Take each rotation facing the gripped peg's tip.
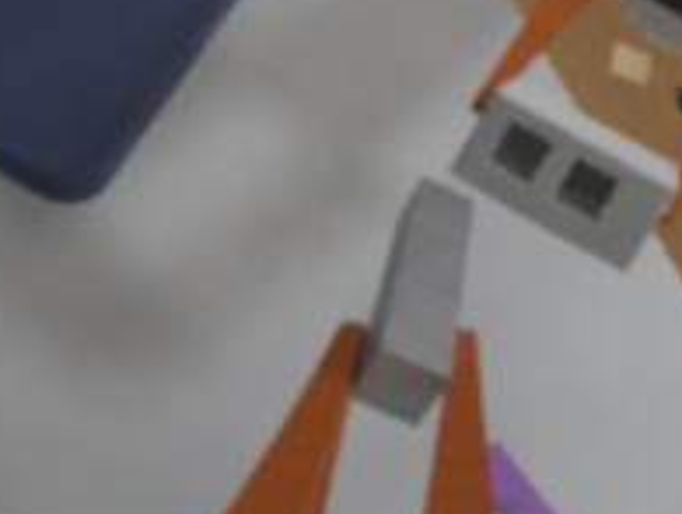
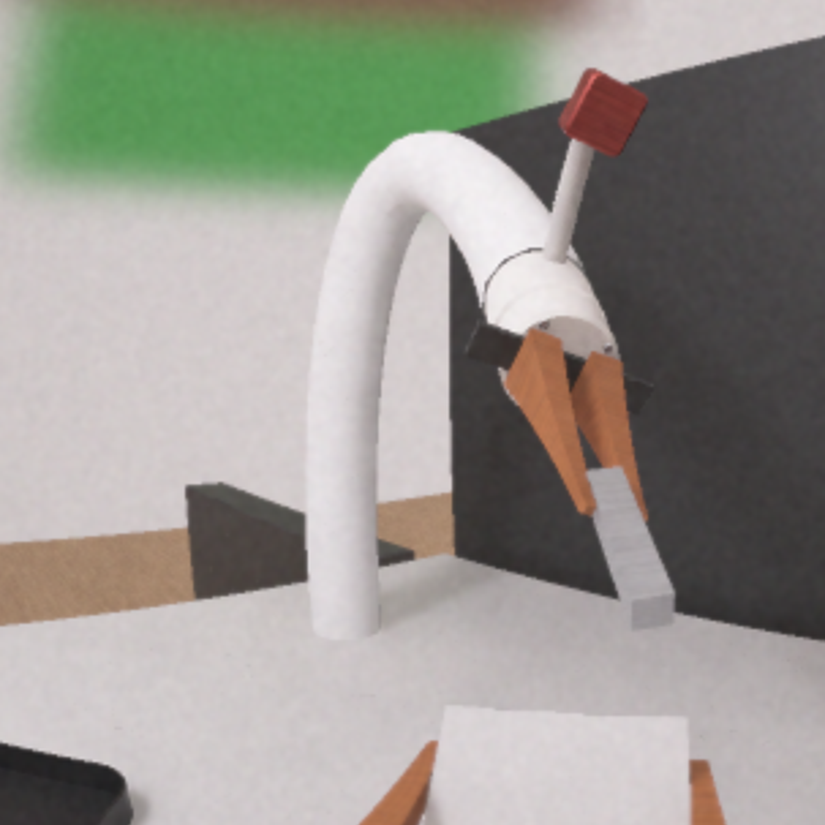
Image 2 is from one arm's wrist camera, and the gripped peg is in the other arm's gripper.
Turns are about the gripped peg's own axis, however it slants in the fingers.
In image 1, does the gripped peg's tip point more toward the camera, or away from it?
Away
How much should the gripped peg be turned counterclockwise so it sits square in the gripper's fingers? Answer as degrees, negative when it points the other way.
-27
